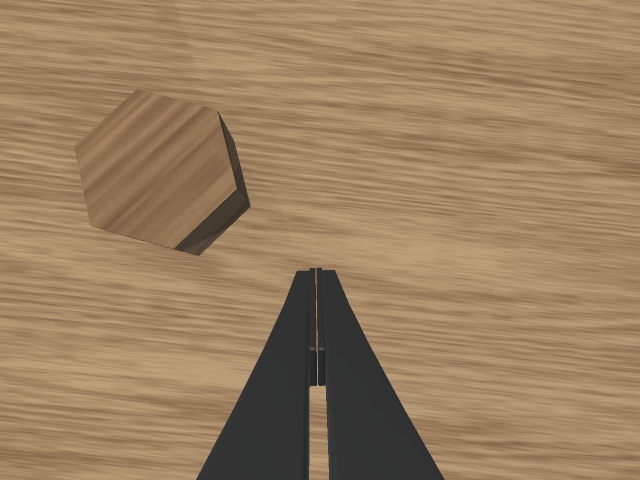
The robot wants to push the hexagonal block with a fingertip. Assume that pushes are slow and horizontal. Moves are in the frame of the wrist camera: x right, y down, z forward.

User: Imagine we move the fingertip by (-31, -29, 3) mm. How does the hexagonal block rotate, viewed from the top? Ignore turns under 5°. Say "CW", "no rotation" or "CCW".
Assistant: CCW

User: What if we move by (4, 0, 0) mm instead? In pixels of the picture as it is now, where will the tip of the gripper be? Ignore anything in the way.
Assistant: (332, 283)
